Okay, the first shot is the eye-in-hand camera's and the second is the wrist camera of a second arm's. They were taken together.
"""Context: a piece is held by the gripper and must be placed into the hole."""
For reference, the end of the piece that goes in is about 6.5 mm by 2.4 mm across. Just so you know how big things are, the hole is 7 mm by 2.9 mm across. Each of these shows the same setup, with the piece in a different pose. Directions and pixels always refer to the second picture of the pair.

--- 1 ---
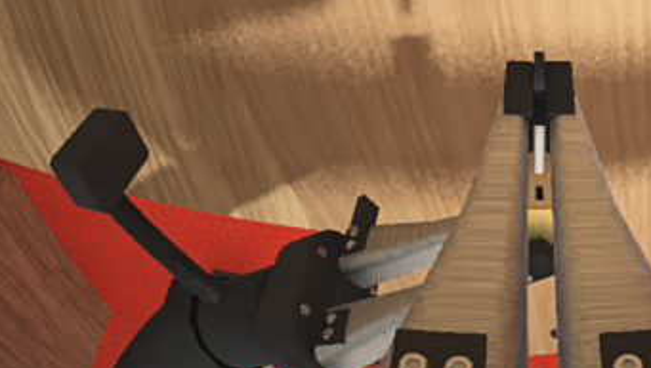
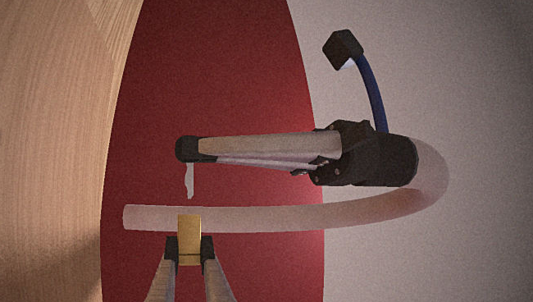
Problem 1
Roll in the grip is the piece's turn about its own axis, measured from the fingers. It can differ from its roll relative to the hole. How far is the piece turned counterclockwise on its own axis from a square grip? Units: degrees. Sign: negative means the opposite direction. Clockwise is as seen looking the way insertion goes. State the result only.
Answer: 0
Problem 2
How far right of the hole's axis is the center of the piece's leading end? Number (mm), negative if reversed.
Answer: 0.0
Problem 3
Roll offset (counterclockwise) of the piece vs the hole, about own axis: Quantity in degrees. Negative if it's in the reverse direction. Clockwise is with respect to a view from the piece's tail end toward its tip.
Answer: 0
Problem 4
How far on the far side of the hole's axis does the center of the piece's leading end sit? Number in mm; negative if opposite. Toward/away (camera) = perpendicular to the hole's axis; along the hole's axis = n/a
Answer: 0.0
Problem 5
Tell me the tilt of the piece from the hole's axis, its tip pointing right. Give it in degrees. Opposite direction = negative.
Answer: 0
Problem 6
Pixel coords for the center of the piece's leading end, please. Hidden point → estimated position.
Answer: (189,198)
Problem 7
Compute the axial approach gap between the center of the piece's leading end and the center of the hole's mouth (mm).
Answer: 11.6 mm

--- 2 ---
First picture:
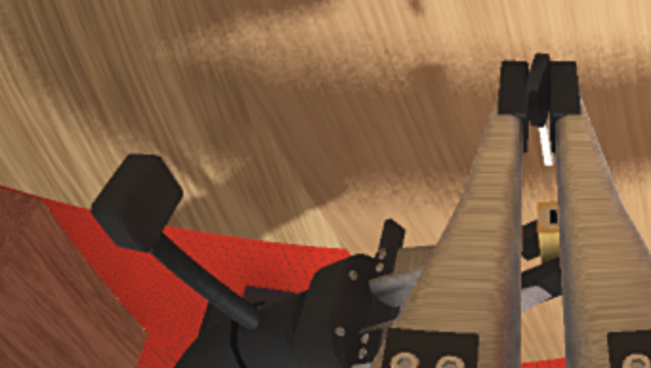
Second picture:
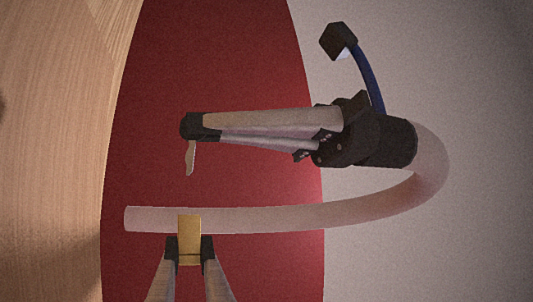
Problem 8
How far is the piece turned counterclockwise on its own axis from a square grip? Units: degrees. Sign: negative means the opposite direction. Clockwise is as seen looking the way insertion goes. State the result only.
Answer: -11
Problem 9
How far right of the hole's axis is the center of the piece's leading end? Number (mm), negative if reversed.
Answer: -1.1
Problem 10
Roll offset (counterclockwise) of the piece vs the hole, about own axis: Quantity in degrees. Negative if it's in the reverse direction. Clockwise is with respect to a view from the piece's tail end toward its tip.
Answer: -12
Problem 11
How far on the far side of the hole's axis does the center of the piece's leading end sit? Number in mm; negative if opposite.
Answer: 0.6
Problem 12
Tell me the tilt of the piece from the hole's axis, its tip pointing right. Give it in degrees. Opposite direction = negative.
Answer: -7
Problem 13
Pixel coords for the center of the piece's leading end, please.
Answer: (187,175)
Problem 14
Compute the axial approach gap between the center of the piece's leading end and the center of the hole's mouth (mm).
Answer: 28.9 mm

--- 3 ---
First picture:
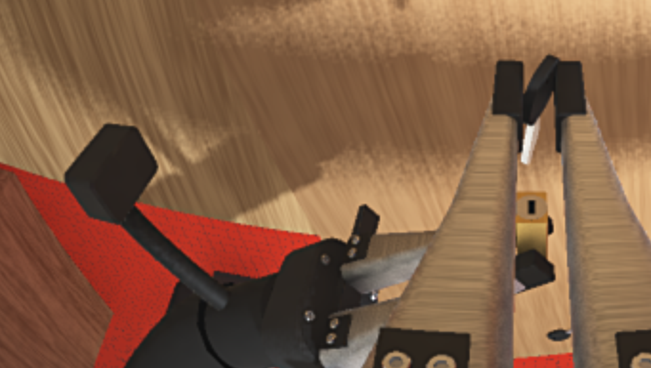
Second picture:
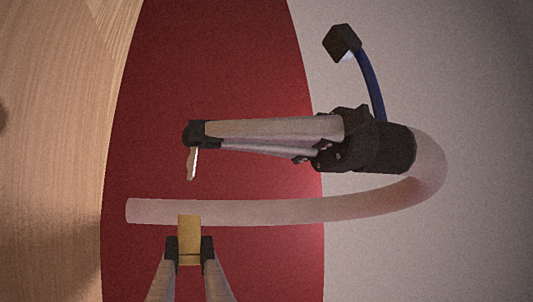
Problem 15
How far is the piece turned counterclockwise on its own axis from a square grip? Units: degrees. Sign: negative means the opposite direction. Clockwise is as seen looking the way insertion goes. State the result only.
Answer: -25
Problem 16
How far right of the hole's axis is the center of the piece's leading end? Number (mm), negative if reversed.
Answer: -0.3
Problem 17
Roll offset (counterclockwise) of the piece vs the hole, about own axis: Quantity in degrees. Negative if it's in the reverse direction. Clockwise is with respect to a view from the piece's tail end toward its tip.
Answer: -24
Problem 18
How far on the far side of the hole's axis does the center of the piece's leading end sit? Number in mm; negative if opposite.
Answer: -1.3
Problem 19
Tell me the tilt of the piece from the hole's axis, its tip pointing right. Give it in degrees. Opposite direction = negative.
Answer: -8
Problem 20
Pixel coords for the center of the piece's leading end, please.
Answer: (188,180)
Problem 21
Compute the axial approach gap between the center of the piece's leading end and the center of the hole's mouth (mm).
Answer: 24.8 mm

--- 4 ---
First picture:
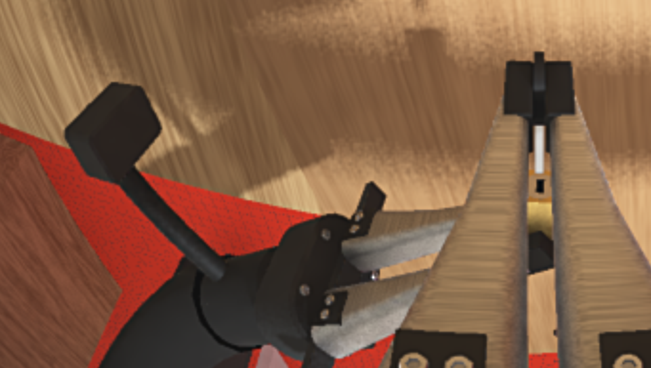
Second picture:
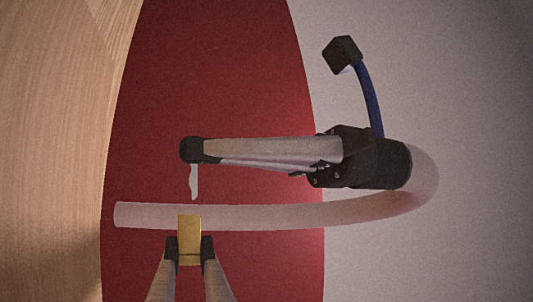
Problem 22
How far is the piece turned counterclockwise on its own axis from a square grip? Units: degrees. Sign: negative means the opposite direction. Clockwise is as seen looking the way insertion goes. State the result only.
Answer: 0
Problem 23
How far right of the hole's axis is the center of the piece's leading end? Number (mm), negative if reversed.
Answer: 2.9
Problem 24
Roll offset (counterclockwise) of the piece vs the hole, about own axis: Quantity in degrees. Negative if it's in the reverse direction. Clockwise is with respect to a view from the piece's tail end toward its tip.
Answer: 4
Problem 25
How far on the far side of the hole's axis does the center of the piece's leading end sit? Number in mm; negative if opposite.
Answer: -0.2
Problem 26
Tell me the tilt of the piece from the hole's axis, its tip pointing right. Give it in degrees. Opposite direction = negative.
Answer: 0
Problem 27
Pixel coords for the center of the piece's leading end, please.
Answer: (193,199)
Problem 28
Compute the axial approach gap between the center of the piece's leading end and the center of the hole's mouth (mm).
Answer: 10.7 mm

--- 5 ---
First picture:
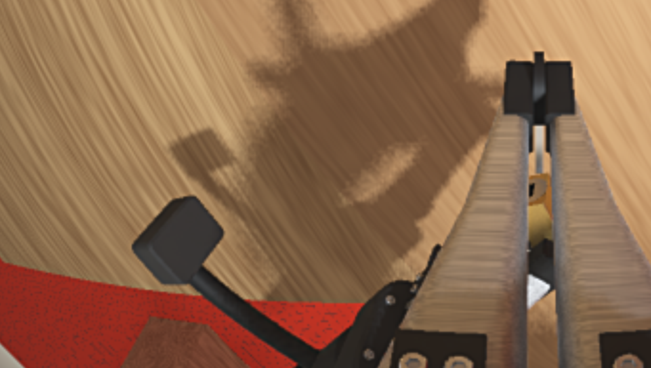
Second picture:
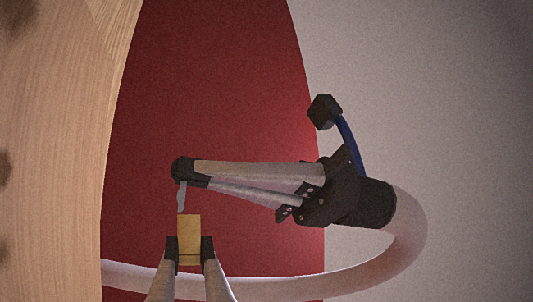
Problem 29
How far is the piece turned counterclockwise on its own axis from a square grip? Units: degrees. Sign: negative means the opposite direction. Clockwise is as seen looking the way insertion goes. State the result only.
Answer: 0
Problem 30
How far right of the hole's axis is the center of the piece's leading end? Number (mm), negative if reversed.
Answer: -7.4
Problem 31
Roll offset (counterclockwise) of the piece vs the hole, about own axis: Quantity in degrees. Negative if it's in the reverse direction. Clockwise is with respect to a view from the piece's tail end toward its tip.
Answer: 6
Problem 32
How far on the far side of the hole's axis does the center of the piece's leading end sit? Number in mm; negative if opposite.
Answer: 3.2
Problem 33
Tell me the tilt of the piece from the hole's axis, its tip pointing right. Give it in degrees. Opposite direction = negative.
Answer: -6
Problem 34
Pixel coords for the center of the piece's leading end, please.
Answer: (178,212)
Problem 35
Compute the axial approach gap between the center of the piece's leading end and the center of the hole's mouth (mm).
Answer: 1.6 mm
